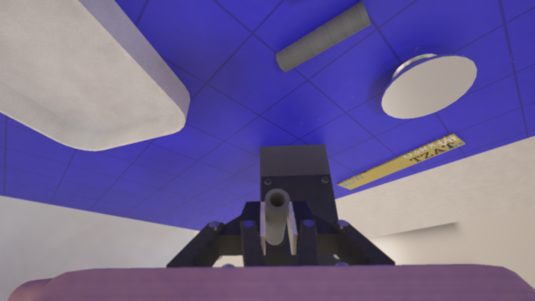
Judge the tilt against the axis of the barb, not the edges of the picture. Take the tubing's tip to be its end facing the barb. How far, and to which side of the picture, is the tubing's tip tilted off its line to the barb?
3° to the left
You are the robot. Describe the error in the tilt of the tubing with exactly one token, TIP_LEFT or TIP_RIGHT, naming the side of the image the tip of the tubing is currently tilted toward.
TIP_LEFT
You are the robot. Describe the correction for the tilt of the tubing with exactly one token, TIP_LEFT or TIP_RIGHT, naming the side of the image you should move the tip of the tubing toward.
TIP_RIGHT
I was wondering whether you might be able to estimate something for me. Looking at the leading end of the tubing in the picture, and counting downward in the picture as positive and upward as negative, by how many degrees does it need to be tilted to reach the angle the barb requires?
-6°
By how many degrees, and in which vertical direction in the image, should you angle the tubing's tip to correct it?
6° up
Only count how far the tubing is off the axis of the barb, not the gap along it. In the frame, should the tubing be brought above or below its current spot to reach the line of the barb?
Above
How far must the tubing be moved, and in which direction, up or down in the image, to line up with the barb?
1.8 mm up
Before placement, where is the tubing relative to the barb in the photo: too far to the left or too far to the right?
It's too far to the left.
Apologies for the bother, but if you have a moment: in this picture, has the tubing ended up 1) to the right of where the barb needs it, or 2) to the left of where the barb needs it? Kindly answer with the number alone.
2
